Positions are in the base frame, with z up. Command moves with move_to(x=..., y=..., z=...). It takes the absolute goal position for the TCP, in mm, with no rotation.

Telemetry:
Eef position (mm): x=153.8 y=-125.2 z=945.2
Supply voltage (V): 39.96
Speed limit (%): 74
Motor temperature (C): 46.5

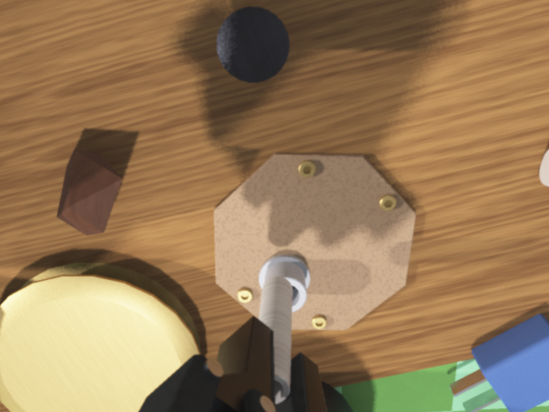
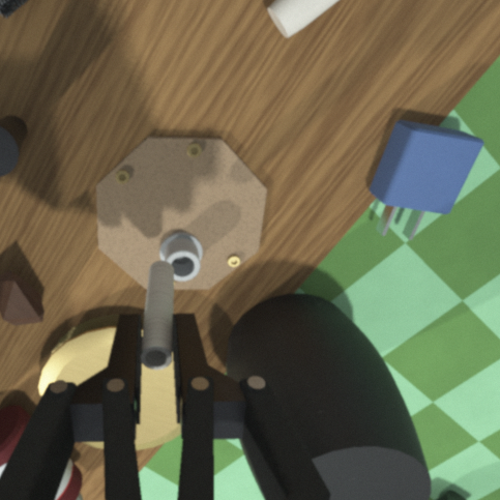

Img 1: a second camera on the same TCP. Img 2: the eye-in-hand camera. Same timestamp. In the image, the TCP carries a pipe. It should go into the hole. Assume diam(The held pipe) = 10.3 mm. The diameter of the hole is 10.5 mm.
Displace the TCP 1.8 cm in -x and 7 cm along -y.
move_to(x=135.8, y=-195.2, z=945.2)

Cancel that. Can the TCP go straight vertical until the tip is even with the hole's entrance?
move_to(x=153.8, y=-125.2, z=933.7)

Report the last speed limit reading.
74%
